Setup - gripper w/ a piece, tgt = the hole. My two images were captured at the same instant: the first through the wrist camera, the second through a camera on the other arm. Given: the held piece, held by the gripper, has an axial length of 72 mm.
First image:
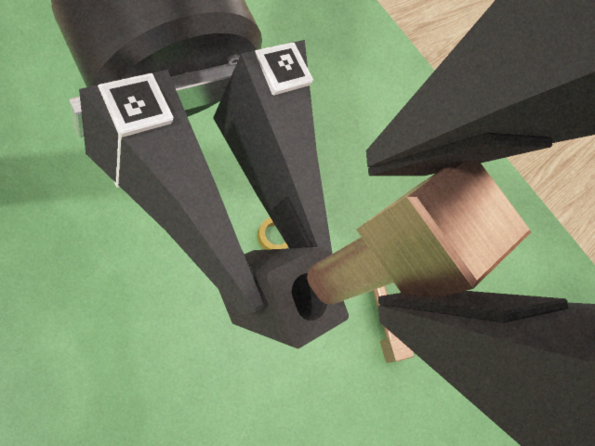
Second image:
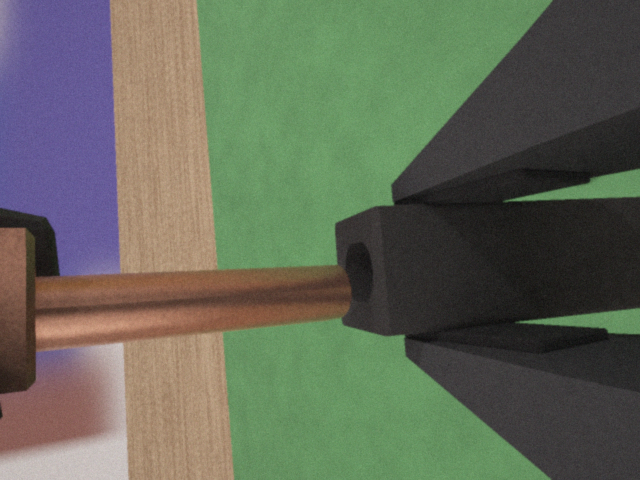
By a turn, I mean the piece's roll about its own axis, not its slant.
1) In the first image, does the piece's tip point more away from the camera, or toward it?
away
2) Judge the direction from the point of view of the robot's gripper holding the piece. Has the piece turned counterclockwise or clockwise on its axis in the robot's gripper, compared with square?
counterclockwise
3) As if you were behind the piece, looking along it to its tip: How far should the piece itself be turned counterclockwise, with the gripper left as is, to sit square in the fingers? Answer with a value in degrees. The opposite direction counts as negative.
-28
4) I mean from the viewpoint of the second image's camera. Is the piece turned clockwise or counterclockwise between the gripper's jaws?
counterclockwise
